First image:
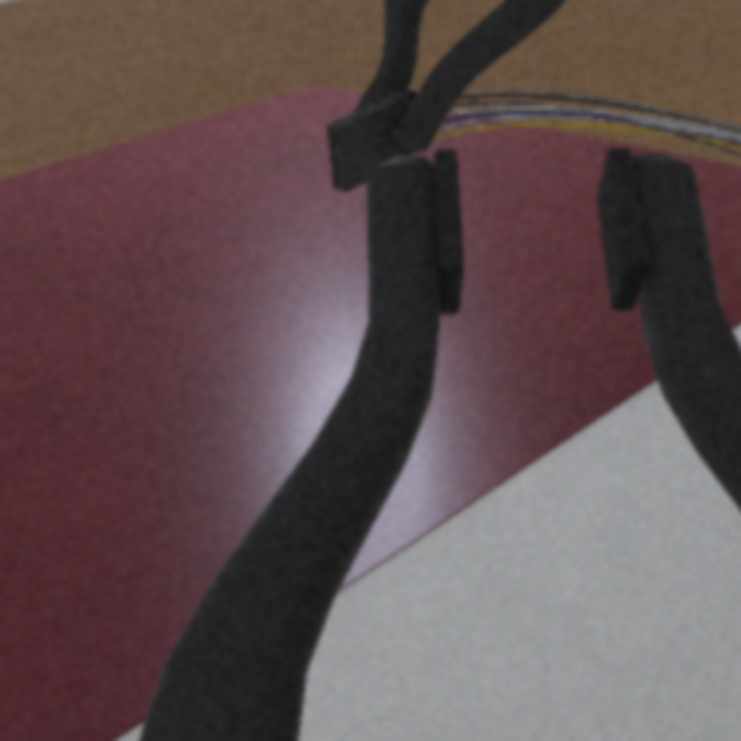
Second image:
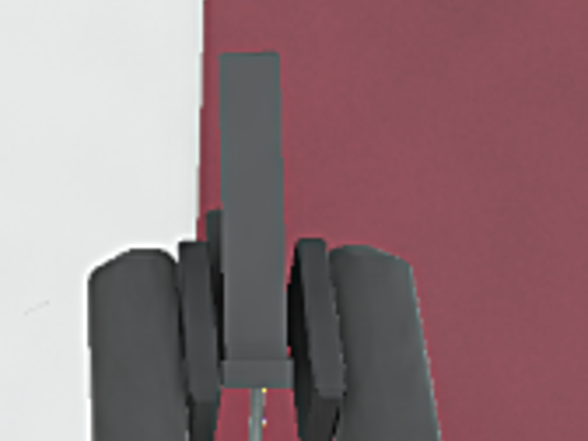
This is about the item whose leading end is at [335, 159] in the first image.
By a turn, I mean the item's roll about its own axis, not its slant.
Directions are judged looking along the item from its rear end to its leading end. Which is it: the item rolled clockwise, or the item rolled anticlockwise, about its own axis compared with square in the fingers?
anticlockwise
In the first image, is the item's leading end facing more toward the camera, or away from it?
toward
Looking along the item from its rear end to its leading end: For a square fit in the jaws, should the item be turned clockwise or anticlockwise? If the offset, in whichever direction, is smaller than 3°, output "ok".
clockwise
